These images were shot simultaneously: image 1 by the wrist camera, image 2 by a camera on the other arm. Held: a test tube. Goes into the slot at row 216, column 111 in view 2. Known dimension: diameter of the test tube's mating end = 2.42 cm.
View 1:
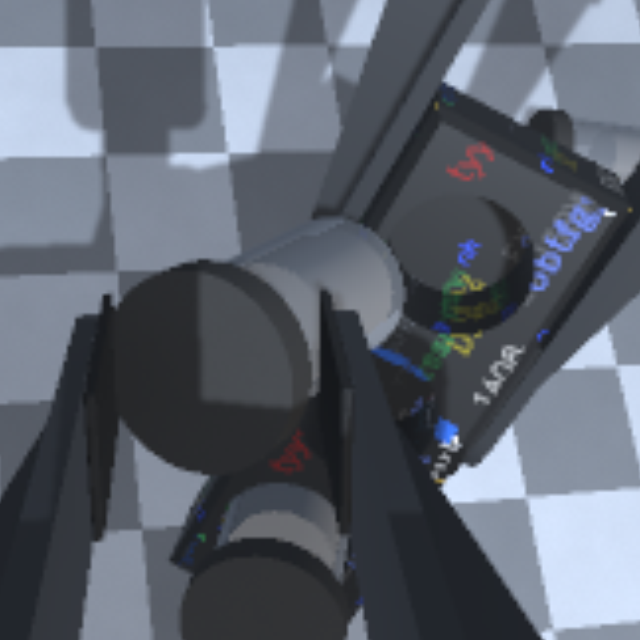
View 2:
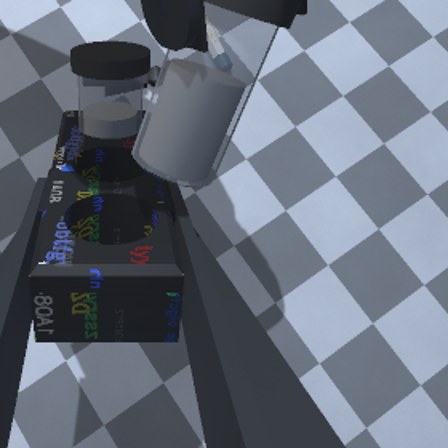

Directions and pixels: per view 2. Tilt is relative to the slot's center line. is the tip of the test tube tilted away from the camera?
no
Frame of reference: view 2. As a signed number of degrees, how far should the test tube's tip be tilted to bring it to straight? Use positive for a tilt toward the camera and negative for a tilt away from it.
-5°
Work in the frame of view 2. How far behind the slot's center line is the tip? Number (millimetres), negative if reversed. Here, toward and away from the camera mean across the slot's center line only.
11.5
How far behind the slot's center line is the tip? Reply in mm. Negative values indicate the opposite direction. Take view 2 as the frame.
11.5
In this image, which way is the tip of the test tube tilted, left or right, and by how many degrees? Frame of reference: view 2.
Left, 17 degrees
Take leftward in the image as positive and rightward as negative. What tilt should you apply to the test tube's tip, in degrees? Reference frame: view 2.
-17°
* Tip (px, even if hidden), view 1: (338, 285)
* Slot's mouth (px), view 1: (457, 266)
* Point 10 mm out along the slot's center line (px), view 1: (457, 285)
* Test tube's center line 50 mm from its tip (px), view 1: (199, 370)
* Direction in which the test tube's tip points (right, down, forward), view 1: [0.47, -0.23, 0.85]
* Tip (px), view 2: (171, 168)
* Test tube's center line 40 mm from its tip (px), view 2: (225, 29)
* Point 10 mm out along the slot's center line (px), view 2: (111, 185)
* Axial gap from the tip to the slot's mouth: 9.7 mm
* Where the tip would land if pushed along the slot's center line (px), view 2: (169, 197)
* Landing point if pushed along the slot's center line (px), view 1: (343, 267)
